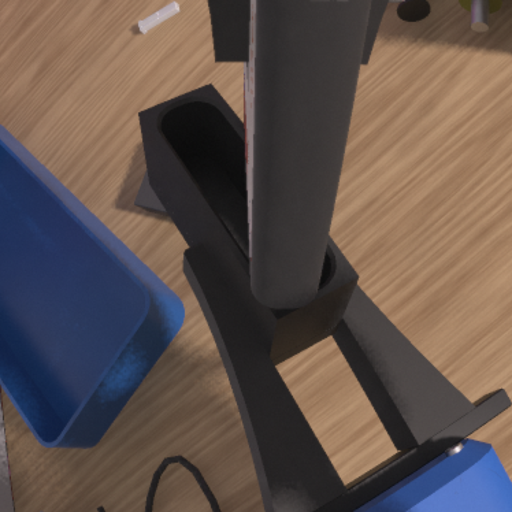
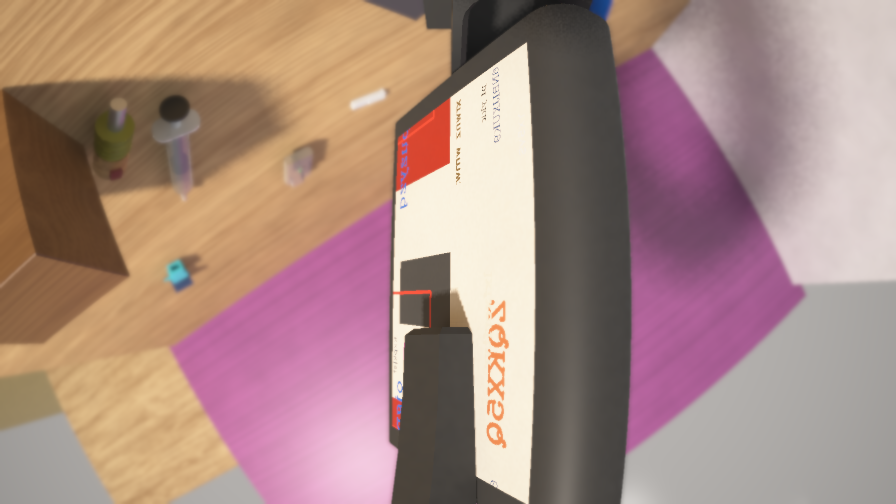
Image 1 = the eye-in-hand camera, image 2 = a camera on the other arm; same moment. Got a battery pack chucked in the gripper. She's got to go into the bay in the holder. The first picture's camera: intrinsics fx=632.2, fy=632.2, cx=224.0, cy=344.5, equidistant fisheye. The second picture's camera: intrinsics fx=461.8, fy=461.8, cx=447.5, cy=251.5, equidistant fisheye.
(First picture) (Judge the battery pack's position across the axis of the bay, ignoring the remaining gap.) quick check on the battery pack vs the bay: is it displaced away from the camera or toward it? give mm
toward the camera, 3.7 mm
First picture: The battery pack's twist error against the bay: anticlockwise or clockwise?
The twist error is clockwise.
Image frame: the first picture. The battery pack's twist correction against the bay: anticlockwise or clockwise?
The twist correction is anticlockwise.
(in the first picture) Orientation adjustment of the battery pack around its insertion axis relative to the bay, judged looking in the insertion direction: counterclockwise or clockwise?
counterclockwise
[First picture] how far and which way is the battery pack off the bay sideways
9.5 mm right
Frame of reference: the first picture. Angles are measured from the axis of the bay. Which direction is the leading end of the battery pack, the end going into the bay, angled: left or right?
right
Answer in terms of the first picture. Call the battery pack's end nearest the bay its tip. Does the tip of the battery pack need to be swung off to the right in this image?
No.
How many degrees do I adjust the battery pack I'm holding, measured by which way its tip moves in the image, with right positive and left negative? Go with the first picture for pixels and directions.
-2°
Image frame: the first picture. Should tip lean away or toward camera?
away
